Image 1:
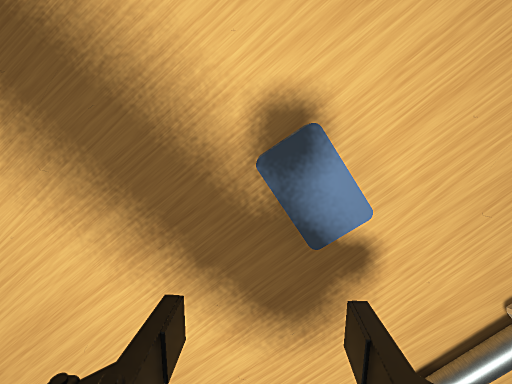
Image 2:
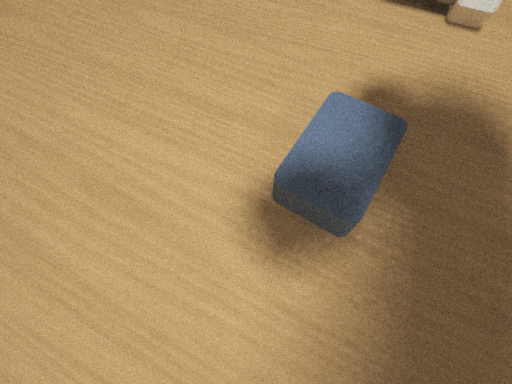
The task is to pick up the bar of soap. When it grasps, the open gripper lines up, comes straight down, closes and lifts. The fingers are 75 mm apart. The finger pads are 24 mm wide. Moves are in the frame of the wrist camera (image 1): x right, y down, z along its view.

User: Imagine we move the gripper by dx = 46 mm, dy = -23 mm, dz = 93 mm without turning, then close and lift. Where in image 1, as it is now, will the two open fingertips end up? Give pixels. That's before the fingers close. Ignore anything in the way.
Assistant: (271, 237) and (365, 239)

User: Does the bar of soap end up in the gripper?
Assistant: No.
